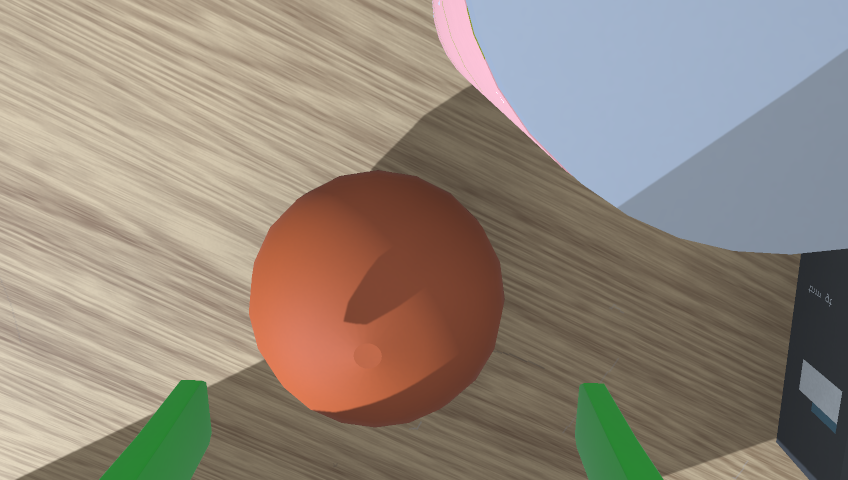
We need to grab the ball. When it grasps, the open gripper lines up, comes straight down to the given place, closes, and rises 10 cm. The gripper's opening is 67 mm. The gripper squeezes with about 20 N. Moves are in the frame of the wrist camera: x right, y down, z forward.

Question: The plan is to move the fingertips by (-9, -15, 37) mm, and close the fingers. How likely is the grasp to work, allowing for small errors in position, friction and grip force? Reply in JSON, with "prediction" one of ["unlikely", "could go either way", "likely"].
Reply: {"prediction": "could go either way"}
